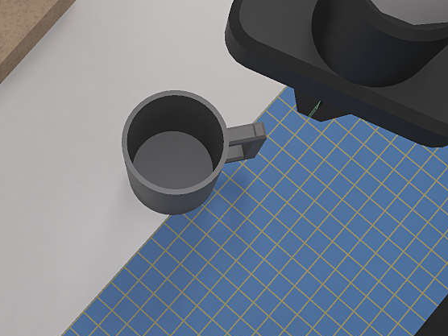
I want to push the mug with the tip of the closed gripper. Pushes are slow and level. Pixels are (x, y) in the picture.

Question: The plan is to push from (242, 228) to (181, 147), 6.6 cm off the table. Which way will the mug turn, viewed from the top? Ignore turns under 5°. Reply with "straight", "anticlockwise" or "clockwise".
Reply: straight
